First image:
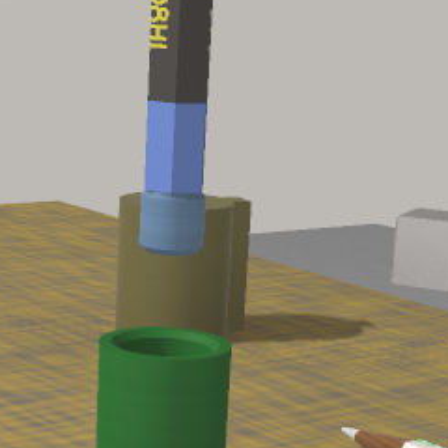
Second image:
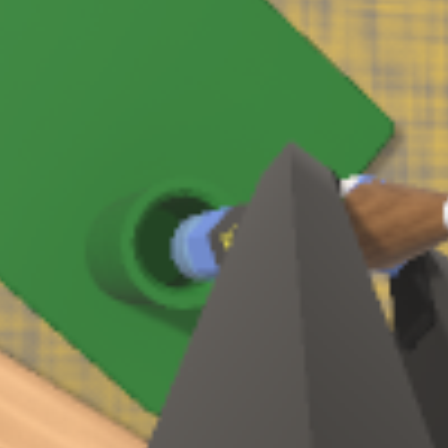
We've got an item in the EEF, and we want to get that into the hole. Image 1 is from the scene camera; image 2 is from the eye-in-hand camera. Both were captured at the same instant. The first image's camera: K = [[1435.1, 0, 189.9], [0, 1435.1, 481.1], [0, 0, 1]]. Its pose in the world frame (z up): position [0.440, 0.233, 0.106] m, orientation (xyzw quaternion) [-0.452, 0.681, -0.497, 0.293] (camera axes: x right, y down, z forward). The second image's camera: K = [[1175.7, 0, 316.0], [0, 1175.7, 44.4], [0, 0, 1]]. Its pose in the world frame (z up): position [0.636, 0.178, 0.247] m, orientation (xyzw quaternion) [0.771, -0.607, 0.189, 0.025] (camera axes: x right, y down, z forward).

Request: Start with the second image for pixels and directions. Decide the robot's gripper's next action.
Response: It's lined up and straight, so guide it straight in.
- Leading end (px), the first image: (170, 250)
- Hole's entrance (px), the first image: (165, 342)
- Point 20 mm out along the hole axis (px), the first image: (170, 222)
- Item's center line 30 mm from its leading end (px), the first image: (179, 58)
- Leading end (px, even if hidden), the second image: (202, 247)
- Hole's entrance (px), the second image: (185, 242)
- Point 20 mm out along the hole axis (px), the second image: (214, 237)
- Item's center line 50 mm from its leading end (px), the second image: (301, 234)
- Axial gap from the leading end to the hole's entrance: 16 mm
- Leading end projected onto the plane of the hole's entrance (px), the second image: (181, 250)
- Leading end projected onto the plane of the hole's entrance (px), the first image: (166, 344)
